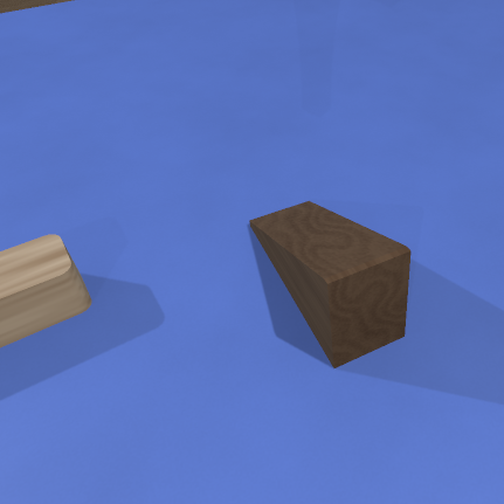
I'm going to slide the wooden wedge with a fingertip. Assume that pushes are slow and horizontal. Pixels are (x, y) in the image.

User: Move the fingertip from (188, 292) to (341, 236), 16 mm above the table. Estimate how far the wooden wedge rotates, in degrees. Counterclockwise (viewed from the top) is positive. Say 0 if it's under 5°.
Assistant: -35

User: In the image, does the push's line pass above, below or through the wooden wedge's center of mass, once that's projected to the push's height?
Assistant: Above it

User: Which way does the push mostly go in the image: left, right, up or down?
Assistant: right
